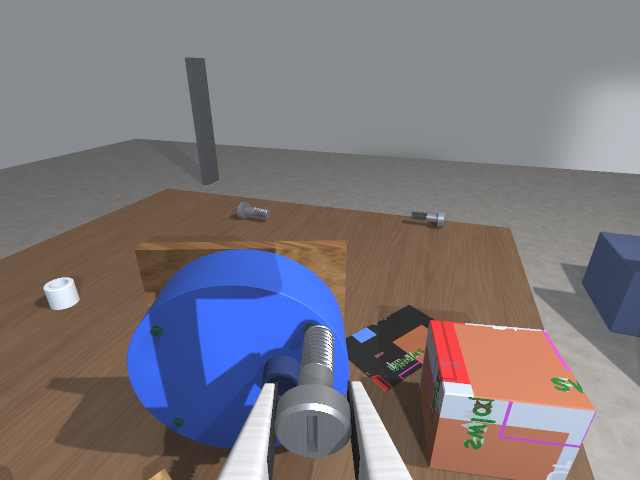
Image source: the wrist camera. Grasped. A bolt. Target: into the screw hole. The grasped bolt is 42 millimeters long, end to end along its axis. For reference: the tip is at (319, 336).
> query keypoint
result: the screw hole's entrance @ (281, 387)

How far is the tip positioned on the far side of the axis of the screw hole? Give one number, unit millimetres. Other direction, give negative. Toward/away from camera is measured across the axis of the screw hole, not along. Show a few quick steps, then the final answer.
Tip at (319, 336), screw hole at (281, 387)
Gap along the axis ≈ 3.6 mm
Pushed straight in, it lands at (319, 330)
Its miss has a component of 57.7 px toward the camera
Scale that way ≈ 1.82 px/mm
Offset = 57.7 / 1.82 = 31.7 mm
Final answer: -31.7
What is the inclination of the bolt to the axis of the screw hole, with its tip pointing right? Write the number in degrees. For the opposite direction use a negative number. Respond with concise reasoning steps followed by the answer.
Tip at (319, 336)
30 mm back along its center line: (314, 399)
If it were straight, that would be at (321, 398)
The difference has a component of 6.9 px left
At about 3.13 px/mm, that's 6.9 / 3.13 = 2.2 mm
Its tail end leans asin(2.2 / 30) = 4° that way, so its tip points right
Final answer: 4
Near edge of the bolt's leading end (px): (320, 324)
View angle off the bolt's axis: 40°
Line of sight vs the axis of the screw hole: 47°
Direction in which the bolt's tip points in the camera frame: [0.05, -0.43, 0.90]
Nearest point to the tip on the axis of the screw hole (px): (280, 394)
